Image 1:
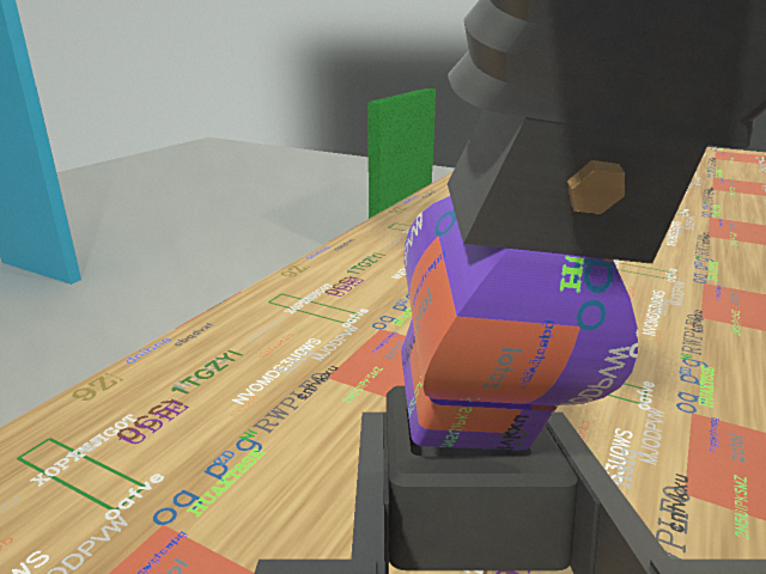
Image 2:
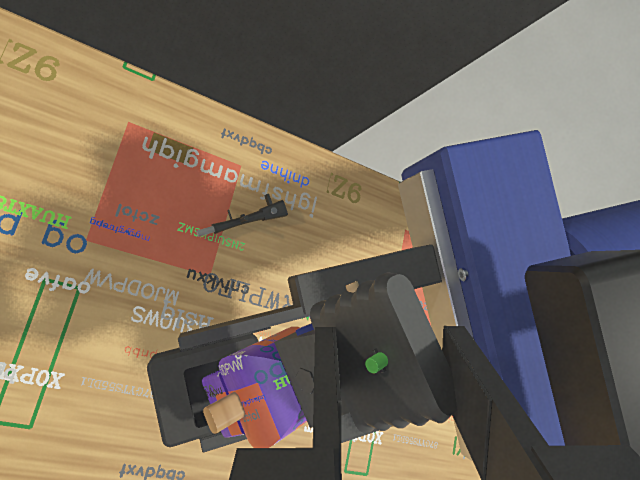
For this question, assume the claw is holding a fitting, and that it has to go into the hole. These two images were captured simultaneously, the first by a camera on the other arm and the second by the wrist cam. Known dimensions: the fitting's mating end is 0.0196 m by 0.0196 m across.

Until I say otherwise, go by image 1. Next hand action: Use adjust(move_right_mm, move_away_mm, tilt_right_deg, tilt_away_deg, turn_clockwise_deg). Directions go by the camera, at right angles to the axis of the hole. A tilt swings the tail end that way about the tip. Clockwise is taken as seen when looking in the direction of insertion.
adjust(0.6, 5.0, -15, 29, 7)
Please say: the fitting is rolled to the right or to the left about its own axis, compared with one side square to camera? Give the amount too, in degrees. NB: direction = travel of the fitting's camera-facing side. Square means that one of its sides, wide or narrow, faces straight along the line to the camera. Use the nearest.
right, 30°
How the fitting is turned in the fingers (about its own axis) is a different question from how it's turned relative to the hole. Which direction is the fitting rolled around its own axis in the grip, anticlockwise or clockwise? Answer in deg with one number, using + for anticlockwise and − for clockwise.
31
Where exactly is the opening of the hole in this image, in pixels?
(464, 427)
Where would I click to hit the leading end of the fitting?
(461, 398)
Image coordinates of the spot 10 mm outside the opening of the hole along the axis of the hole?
(465, 375)
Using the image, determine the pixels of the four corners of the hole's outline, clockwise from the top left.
(405, 404), (507, 404), (534, 456), (411, 456)
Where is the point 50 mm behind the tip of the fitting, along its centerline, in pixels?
(591, 130)
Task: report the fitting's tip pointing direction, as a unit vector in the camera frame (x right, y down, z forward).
[-0.19, 0.72, 0.67]
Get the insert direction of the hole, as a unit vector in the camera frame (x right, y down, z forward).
[0.00, 0.97, 0.22]
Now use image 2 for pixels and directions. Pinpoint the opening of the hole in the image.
(218, 390)
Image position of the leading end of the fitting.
(235, 395)
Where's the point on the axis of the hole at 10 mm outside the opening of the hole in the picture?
(220, 397)
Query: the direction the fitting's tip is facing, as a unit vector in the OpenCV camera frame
[-0.63, 0.36, 0.68]
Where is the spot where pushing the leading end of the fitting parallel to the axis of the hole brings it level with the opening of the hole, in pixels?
(233, 390)
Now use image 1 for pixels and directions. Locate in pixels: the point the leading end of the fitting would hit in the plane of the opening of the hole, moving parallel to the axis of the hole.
(459, 440)
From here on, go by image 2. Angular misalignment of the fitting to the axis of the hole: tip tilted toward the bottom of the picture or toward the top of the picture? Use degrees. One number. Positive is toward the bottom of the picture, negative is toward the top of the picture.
17
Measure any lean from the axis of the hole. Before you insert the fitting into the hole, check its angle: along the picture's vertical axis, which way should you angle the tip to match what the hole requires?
Up
